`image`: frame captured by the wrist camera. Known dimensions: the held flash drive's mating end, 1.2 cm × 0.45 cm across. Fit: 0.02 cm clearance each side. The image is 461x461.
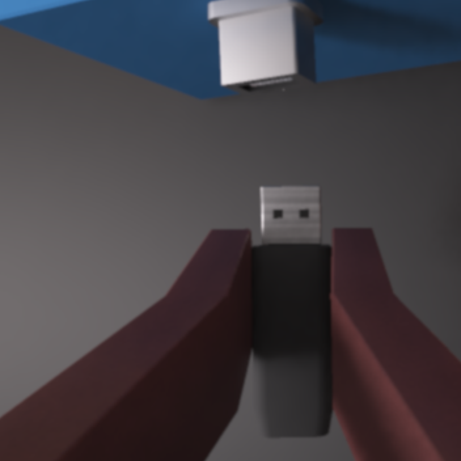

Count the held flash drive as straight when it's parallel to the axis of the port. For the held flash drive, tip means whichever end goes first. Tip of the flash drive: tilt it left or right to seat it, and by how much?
Left by 2°
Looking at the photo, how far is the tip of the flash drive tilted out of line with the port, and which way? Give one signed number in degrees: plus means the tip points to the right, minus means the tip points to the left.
2°
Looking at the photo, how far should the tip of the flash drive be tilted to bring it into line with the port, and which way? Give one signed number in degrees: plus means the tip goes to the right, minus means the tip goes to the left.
-2°
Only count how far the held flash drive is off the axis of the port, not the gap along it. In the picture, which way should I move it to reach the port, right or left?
left
